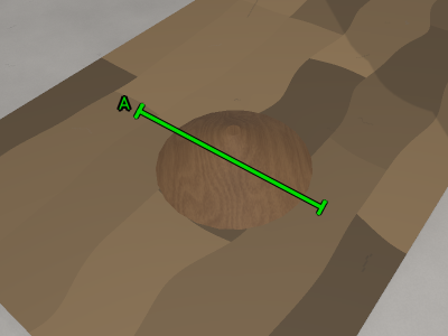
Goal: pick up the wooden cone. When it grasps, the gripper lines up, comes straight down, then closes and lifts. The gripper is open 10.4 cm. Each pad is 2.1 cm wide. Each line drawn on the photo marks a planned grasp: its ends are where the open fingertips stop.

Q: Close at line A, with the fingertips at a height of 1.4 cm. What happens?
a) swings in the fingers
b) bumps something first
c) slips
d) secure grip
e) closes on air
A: c
